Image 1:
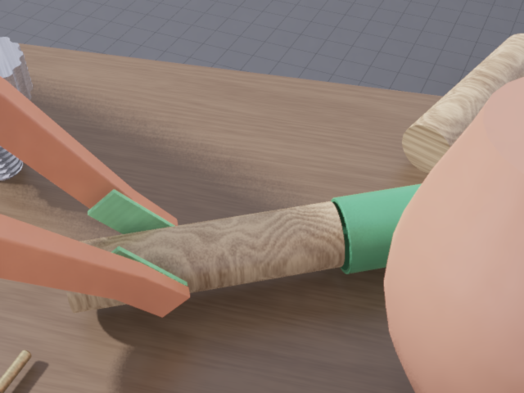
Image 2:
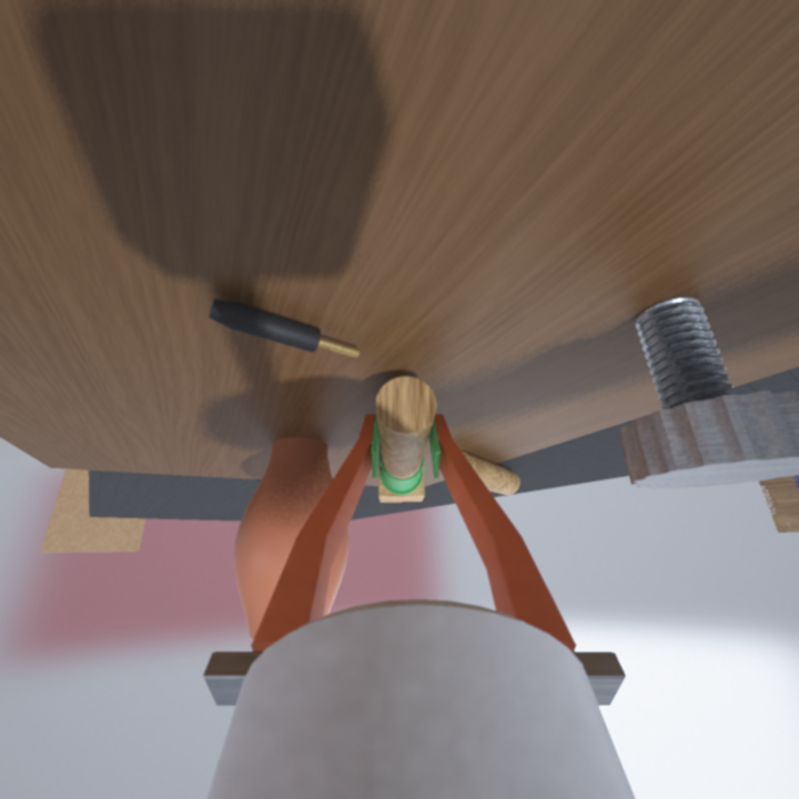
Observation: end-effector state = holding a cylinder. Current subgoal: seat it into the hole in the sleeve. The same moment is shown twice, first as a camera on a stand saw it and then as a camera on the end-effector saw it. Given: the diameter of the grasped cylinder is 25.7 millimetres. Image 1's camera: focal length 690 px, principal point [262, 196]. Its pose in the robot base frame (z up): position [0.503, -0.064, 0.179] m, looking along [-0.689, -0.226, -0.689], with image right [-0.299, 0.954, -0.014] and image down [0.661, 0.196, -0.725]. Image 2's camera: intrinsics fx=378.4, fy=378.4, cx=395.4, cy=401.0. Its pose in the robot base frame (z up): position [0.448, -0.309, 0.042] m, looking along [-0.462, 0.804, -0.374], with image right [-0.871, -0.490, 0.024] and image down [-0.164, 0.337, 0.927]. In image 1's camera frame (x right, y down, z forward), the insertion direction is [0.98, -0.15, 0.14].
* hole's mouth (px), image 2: [402, 458]
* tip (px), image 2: [402, 459]
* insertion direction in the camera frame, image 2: [0.00, 0.37, 0.93]
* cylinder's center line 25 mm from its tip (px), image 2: [402, 450]
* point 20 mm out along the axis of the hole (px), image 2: [402, 450]
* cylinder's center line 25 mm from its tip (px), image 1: [271, 244]
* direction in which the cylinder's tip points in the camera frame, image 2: [0.00, 0.37, 0.93]
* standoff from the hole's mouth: 1.8 mm
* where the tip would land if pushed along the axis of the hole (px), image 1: [339, 233]
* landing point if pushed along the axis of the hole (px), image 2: [402, 460]
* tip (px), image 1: [334, 234]
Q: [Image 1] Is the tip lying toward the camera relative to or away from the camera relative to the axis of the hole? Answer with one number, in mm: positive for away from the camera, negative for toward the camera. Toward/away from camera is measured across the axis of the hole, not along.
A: -1.1
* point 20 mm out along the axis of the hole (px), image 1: [289, 244]
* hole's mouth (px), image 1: [339, 235]
